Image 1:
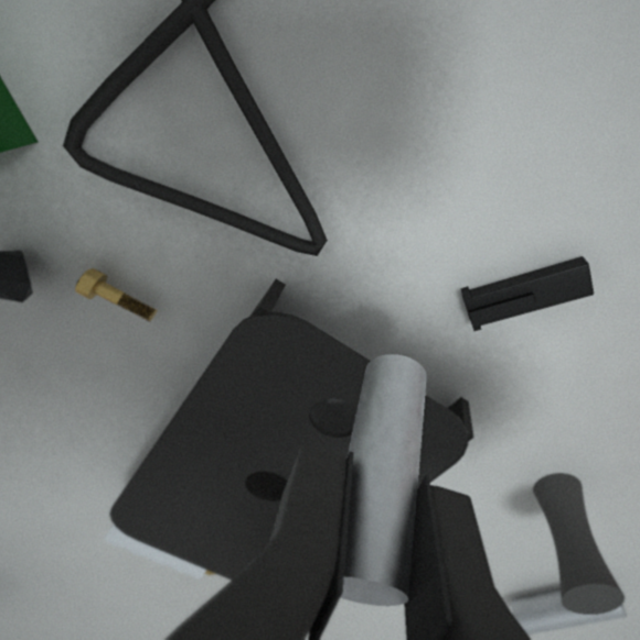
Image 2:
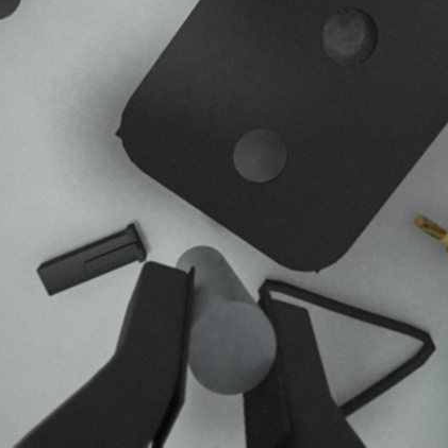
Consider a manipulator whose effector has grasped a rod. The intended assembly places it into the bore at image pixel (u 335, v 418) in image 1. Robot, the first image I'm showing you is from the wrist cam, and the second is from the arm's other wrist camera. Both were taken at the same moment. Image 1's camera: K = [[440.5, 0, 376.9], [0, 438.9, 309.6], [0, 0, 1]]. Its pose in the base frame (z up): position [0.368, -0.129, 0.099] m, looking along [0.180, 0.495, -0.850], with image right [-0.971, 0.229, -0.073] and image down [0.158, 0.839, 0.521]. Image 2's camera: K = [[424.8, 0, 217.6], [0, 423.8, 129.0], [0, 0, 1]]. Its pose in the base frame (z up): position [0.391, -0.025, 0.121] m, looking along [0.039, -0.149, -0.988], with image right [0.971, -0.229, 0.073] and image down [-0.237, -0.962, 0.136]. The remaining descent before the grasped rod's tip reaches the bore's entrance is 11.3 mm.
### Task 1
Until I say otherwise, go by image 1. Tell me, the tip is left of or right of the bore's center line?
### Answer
Right
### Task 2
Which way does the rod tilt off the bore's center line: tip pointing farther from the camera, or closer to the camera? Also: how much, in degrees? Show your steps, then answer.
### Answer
If it were straight, the rod would be seen about 40° from end-on
It's seen about 52° from end-on
Its tail end leans 52 - 40 = 12° farther from the camera, so its tip points closer to the camera
Answer: 12° closer
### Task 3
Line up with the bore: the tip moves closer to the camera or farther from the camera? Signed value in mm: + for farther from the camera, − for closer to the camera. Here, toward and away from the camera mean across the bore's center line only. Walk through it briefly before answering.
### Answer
Image 1: tip at x=395, y=374, bore at x=335, y=418
Image 2: tip at x=201, y=273, bore at x=261, y=156
Let g be the gap along the axis, d the offset away from image 1's camera, and s the offset to the right in image 1
s ≈ 12.4 mm
In image 1 it looks -11.2 mm out along the axis: 0.72 g + 0.69 d - 0.05 s = -11.2
In image 2 it looks 11.6 mm out along the axis: 0.26 g - 0.64 d - 0.72 s = 11.6
Solving: g = 11.5 mm, d = -27.4 mm
Answer: 27.4
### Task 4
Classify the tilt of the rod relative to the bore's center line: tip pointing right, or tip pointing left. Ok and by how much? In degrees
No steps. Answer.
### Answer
3° right
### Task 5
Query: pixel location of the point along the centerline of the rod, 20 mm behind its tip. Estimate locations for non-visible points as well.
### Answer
x=382, y=462
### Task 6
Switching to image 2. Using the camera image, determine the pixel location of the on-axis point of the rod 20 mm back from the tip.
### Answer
x=212, y=301
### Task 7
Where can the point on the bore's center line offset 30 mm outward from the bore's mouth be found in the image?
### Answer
x=289, y=188
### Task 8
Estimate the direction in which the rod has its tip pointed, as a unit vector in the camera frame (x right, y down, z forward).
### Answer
[-0.15, 0.07, 0.99]
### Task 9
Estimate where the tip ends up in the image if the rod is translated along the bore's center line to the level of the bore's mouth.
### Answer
x=200, y=252
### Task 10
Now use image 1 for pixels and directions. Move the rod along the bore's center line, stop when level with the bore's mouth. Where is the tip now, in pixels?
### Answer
x=397, y=343
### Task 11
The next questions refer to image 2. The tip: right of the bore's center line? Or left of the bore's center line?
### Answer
Left
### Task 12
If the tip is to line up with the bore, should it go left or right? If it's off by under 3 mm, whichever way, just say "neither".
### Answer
Right
